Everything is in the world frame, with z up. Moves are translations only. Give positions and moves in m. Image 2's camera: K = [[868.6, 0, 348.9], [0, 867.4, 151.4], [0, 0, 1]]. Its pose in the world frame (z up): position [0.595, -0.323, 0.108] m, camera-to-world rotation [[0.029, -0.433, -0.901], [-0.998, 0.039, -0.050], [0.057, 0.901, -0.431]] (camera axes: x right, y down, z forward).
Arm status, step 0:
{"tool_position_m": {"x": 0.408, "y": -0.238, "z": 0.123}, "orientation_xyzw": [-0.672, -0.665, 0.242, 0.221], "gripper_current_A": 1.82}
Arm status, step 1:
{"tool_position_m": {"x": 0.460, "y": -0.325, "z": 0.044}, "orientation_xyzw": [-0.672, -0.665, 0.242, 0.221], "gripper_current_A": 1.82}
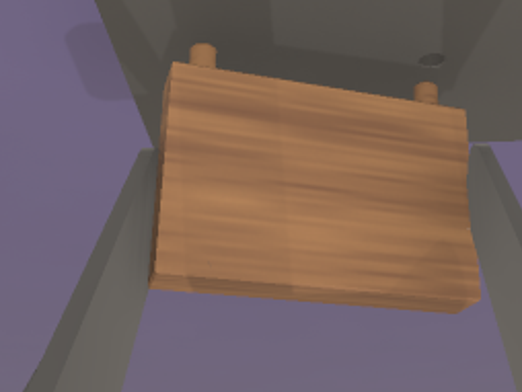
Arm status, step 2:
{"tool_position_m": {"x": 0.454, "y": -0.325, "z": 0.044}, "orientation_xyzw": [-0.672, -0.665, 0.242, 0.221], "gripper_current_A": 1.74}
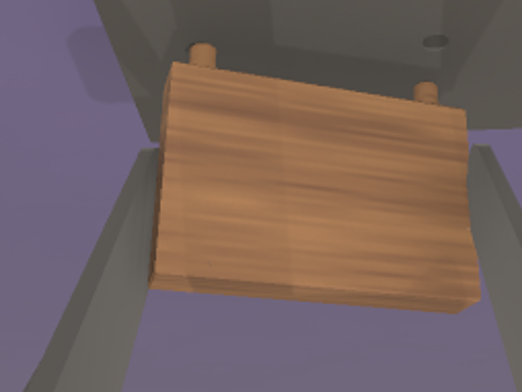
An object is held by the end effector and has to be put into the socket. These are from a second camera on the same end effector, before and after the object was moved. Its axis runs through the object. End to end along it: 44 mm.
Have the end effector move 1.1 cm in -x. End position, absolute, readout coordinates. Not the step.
{"x": 0.443, "y": -0.325, "z": 0.044}

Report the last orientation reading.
[-0.672, -0.665, 0.242, 0.221]
